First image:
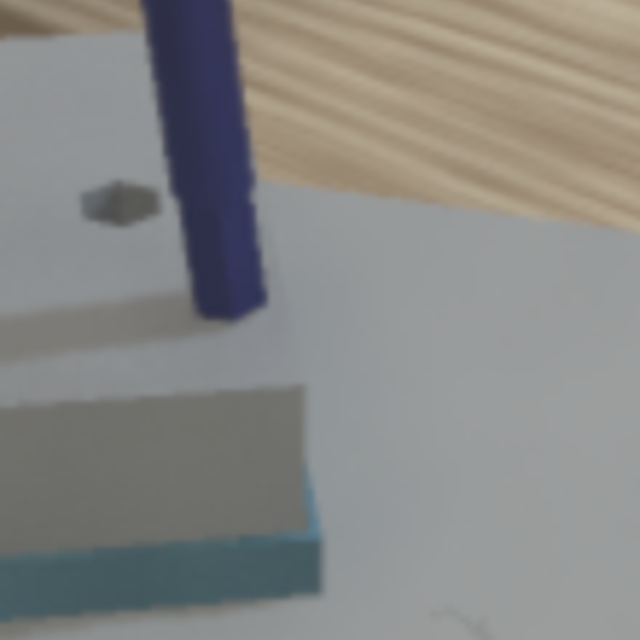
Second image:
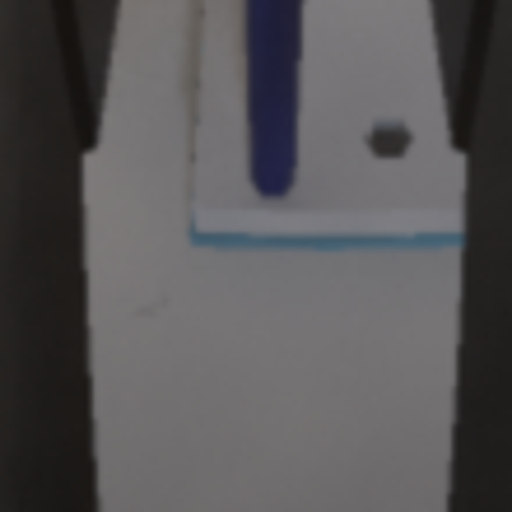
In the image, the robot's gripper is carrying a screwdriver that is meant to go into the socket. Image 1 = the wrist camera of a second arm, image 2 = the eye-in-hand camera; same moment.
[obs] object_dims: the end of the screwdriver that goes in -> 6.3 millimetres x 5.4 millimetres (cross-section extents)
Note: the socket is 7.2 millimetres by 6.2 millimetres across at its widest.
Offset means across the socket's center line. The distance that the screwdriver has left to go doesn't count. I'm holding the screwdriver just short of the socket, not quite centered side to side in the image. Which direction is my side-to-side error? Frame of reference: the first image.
Rightward.
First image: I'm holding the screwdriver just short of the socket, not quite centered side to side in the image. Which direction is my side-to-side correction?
Leftward.
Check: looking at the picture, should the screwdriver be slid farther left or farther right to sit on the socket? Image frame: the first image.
Farther left
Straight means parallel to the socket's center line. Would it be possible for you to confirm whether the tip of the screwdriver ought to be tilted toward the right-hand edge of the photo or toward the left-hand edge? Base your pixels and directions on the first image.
It ought to be tilted toward the left-hand edge.
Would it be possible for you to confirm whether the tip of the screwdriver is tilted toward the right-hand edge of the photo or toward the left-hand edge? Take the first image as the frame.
It is tilted toward the right-hand edge.
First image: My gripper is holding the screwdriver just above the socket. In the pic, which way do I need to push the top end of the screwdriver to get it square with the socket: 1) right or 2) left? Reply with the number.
1
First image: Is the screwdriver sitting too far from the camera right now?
No
